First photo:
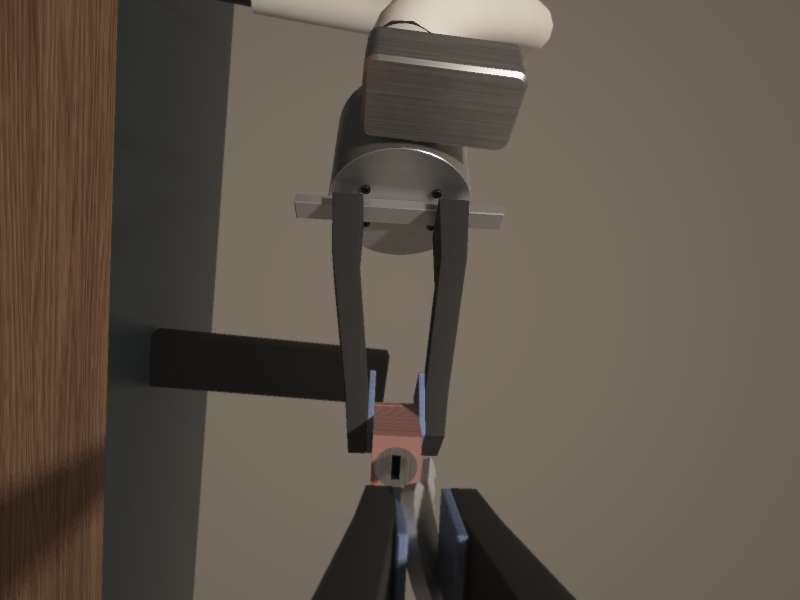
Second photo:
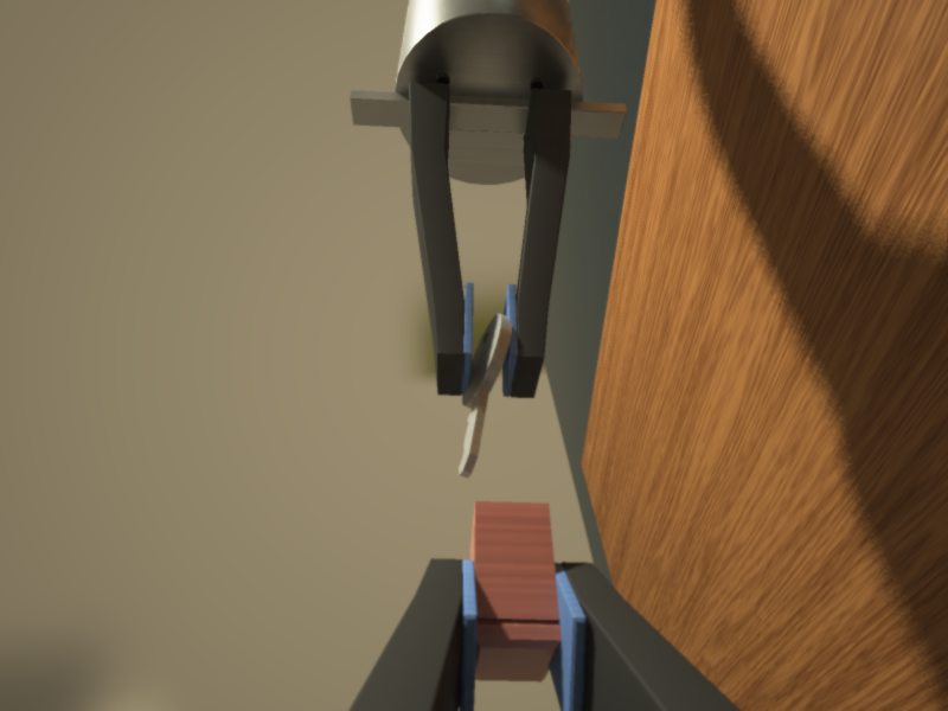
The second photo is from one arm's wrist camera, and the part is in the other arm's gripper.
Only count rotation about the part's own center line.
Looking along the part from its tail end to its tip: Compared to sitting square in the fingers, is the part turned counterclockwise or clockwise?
counterclockwise
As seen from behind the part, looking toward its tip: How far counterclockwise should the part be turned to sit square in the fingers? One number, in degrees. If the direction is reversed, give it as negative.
-19
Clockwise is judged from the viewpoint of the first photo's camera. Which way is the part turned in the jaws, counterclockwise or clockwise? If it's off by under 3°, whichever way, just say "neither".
counterclockwise
